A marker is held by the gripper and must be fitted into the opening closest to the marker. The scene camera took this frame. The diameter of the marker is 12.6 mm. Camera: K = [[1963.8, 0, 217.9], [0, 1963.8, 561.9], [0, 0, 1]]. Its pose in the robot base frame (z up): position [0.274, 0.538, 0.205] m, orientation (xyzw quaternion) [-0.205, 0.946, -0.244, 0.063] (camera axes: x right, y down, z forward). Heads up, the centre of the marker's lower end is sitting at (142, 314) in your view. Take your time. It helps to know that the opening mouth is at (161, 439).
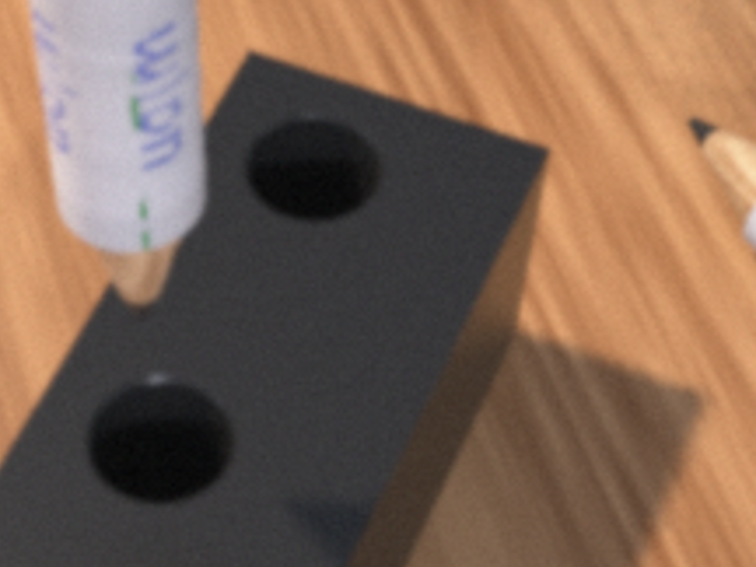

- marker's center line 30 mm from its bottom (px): (121, 88)
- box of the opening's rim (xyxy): [89, 379, 233, 501]
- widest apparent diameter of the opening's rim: 144 px
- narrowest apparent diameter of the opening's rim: 120 px
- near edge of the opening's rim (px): (166, 500)
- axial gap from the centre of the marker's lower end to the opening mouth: 22.3 mm
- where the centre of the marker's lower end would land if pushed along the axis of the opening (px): (153, 444)
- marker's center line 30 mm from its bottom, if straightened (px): (121, 88)
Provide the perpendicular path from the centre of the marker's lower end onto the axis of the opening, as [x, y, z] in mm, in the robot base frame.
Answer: [-0.4, -0.9, 0.0]
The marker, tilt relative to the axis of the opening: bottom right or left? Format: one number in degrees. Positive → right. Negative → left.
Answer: 0
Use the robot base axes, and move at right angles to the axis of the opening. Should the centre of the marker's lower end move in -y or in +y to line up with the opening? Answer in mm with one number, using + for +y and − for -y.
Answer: -0.9
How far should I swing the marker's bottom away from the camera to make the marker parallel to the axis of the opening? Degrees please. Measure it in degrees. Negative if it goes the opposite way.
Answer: 0
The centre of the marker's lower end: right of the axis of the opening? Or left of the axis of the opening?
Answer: left
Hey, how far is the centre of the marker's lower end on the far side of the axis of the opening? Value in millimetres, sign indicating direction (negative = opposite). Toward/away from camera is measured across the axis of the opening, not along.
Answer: -0.6
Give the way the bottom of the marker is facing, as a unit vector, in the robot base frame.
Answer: [0.00, 0.00, -1.00]
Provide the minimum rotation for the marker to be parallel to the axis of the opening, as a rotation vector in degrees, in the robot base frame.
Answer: [0, 0, 0]
